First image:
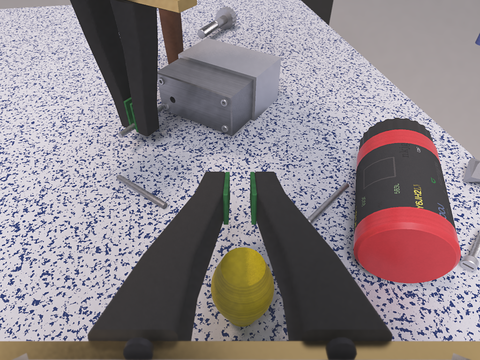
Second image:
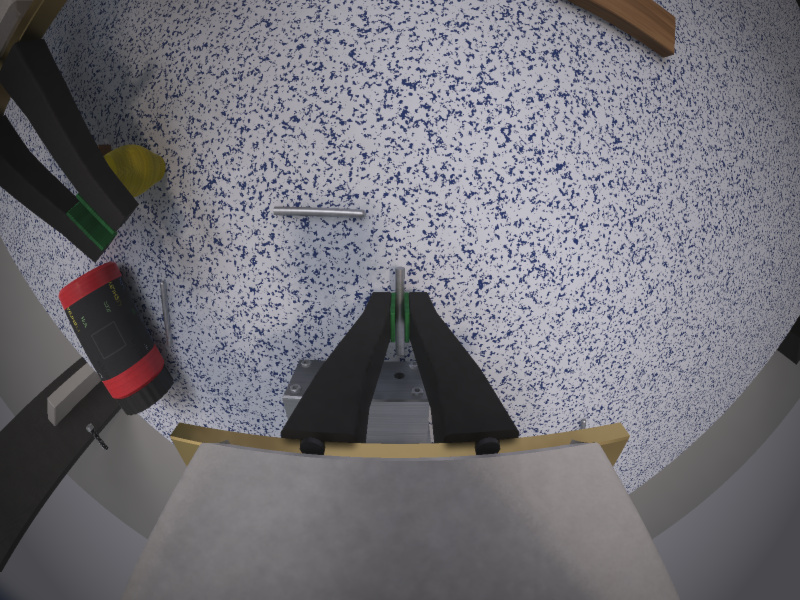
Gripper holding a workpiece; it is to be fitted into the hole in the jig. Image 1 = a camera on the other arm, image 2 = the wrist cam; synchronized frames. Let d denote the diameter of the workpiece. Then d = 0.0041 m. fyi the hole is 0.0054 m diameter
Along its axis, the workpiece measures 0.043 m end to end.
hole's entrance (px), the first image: (172, 99)
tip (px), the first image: (162, 106)
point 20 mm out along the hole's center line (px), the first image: (155, 111)
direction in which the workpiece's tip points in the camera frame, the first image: [0.52, -0.58, 0.62]
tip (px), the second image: (400, 355)
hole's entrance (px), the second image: (399, 375)
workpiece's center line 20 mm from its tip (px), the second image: (400, 317)
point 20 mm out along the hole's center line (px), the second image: (399, 340)
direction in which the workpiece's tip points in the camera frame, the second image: [0.00, 0.92, 0.38]
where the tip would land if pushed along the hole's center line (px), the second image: (400, 375)
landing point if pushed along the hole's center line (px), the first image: (172, 99)
